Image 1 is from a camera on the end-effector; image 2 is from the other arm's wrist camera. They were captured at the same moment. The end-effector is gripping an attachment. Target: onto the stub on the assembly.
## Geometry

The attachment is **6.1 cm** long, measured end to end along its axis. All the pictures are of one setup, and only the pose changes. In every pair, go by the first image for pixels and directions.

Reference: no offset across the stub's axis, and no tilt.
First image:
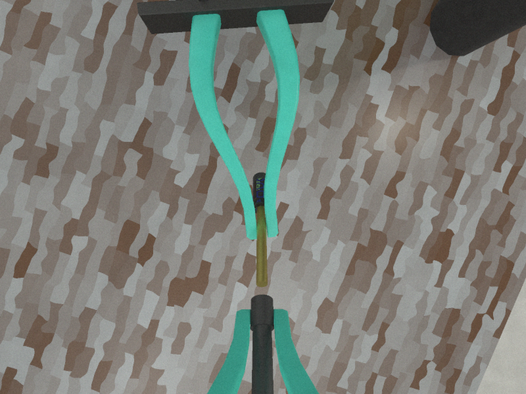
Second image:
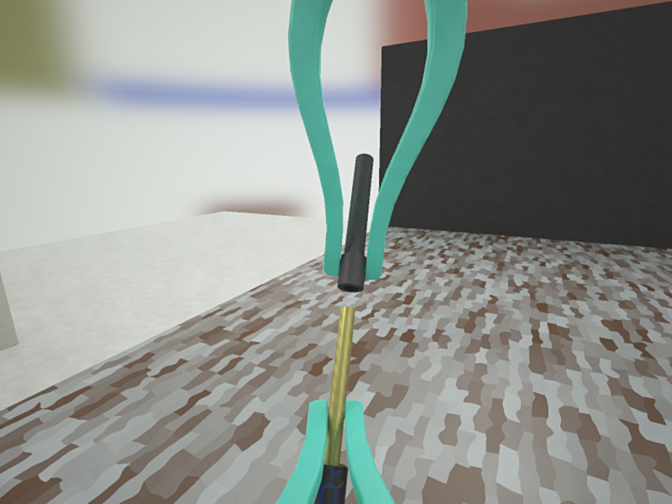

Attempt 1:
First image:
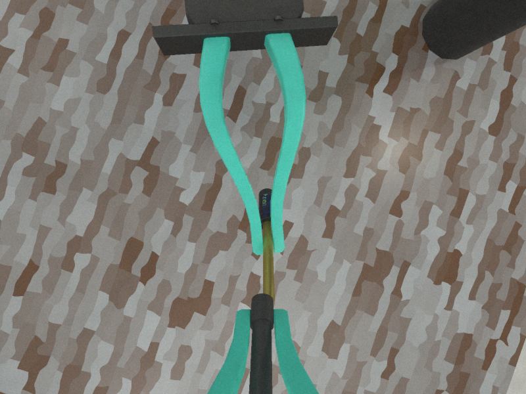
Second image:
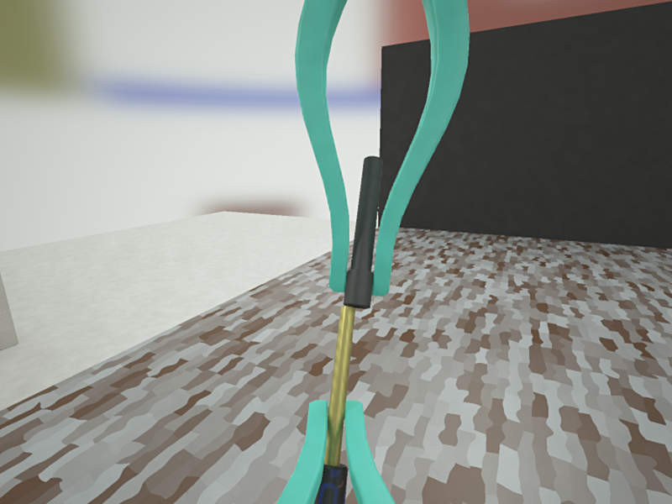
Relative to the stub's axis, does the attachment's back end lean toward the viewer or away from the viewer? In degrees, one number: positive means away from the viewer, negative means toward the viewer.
-7
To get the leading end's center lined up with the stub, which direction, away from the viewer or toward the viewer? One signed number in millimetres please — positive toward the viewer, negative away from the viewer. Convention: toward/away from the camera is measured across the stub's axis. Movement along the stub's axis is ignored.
-0.9
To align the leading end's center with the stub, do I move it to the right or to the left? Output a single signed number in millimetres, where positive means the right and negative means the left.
+3.1
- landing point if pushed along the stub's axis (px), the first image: (262, 298)
